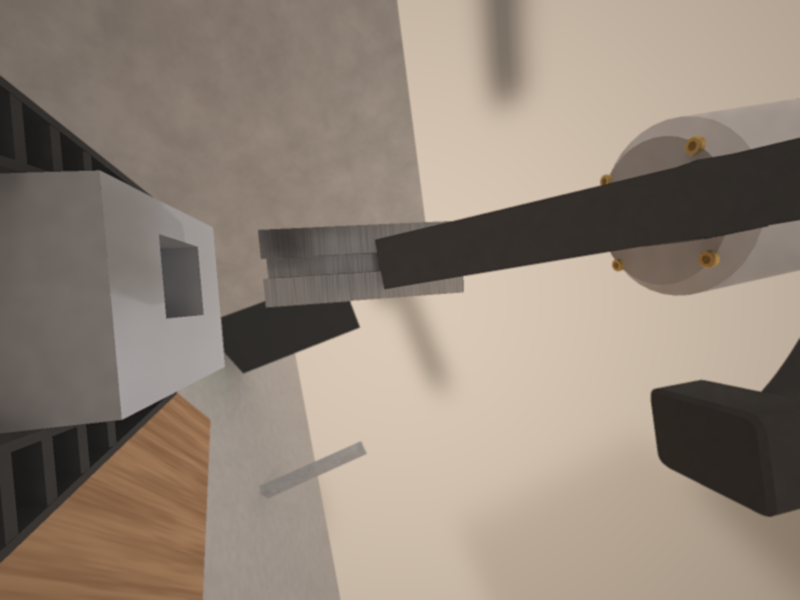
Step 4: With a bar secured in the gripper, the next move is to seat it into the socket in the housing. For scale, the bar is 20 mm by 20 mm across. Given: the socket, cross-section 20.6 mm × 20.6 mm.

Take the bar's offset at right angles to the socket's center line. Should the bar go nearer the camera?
Yes
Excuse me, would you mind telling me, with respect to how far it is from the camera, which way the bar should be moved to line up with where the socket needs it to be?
Nearer the camera
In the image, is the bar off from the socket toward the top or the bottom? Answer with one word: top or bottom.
top
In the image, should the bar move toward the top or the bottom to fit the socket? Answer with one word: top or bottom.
bottom
